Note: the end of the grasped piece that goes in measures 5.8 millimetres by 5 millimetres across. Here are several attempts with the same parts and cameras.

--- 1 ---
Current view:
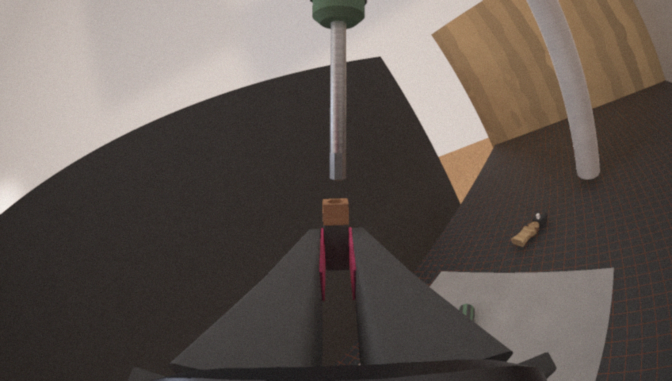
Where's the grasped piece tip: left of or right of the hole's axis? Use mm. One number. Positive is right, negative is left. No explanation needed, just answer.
1.3
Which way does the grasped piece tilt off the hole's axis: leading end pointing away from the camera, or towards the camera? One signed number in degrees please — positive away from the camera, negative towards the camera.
1
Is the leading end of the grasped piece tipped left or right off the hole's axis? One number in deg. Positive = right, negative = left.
-2
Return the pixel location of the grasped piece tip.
x=337, y=179
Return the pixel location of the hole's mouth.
x=335, y=201
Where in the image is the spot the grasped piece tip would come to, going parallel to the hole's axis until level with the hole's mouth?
x=338, y=201

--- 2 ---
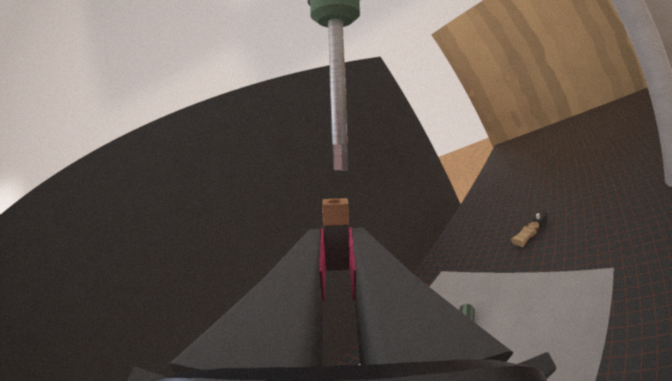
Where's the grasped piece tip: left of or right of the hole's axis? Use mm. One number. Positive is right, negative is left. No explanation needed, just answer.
2.5
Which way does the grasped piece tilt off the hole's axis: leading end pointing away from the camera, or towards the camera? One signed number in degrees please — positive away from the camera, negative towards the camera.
0
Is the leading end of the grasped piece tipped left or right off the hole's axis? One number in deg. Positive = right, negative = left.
0
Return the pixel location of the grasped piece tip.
x=340, y=170
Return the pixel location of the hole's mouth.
x=335, y=201
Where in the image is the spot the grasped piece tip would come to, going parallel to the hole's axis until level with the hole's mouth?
x=341, y=199

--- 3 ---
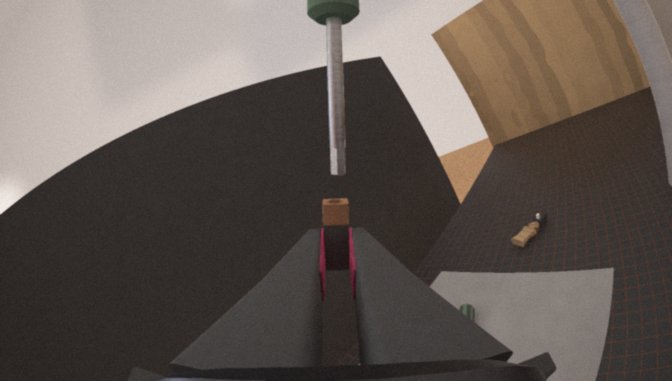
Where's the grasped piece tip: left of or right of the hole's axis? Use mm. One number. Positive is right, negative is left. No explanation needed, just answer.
1.5
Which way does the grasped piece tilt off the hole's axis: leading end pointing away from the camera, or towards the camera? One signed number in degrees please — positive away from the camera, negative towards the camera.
2
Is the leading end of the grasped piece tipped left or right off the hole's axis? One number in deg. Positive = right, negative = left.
0
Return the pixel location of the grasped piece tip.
x=338, y=174
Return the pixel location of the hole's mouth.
x=335, y=201
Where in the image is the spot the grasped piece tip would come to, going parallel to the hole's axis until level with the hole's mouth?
x=339, y=201

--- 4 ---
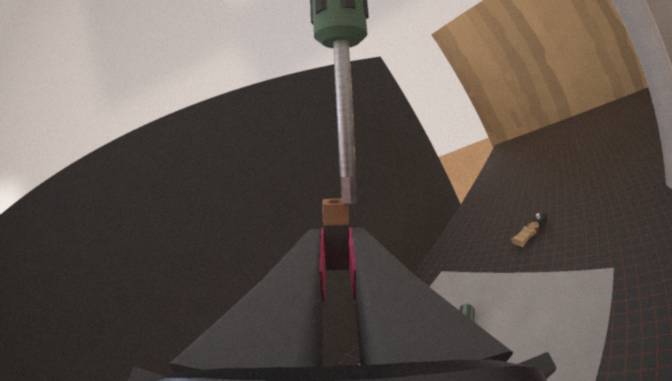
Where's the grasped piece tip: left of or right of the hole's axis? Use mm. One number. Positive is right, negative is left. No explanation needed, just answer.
5.2
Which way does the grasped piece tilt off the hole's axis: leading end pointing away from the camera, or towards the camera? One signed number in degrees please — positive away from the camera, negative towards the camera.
-1
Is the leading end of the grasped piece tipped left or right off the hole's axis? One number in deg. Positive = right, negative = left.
1
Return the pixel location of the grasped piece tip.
x=349, y=202
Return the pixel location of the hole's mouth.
x=335, y=201
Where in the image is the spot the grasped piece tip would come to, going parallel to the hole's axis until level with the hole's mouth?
x=349, y=203

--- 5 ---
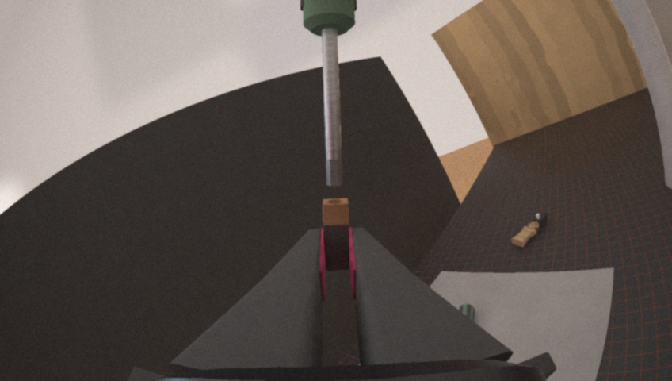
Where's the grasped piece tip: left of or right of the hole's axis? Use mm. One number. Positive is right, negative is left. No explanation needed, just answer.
0.0
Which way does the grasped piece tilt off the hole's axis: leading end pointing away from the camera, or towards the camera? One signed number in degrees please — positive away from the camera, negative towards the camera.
0
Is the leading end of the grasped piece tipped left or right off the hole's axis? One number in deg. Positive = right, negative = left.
0
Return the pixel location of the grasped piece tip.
x=334, y=185
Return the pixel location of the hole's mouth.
x=335, y=201
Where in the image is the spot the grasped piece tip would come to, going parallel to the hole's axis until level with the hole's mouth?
x=335, y=201

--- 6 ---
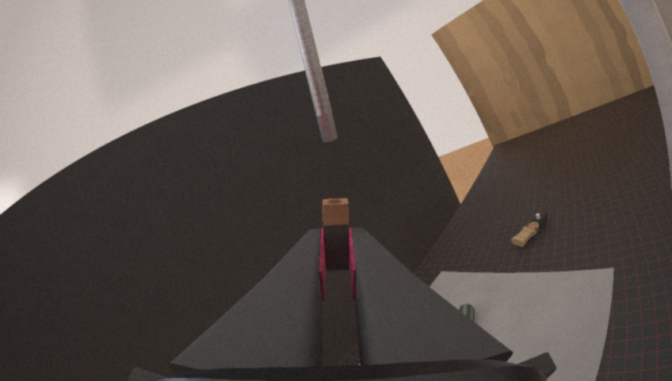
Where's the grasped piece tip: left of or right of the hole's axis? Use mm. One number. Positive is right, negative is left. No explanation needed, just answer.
-1.0
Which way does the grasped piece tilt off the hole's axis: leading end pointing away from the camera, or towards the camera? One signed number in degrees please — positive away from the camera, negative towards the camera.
8
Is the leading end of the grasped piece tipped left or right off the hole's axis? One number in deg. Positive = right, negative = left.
11
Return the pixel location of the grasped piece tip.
x=330, y=140
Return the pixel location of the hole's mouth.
x=335, y=201
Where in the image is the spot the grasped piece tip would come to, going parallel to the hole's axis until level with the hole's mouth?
x=332, y=201

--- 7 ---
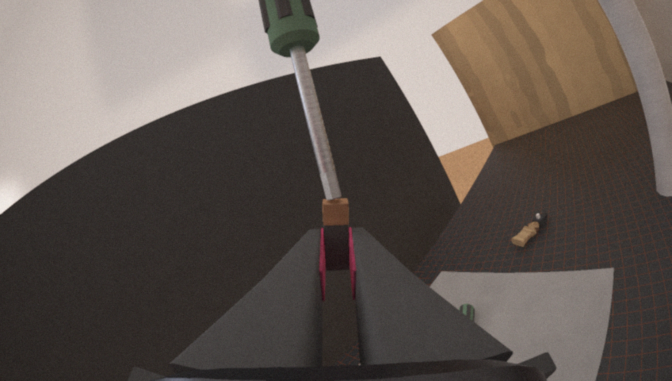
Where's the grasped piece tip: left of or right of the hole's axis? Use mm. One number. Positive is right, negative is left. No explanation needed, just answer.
-0.3
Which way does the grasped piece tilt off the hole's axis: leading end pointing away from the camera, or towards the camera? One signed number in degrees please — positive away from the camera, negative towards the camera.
-8
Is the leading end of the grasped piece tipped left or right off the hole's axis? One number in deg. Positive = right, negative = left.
12
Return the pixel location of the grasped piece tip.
x=334, y=198
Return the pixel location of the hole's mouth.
x=335, y=201
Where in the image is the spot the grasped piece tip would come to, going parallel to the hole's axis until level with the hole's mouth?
x=334, y=204

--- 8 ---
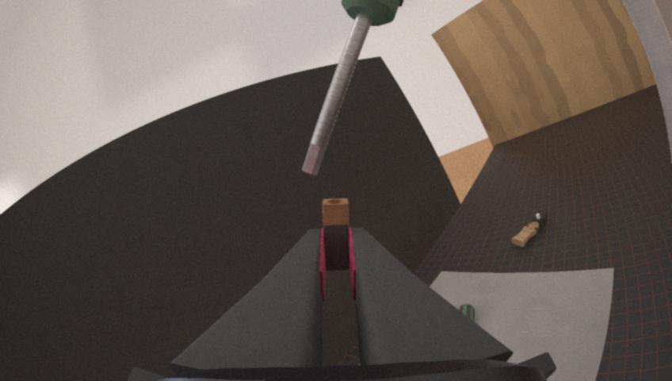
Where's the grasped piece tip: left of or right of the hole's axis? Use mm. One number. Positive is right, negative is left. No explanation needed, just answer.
-9.0
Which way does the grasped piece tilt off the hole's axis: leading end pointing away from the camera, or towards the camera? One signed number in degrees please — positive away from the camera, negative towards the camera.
1
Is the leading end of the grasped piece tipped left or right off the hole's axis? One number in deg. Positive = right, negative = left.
-21
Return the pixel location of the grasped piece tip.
x=309, y=173
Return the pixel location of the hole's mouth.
x=335, y=201
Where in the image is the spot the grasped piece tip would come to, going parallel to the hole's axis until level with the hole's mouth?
x=311, y=207
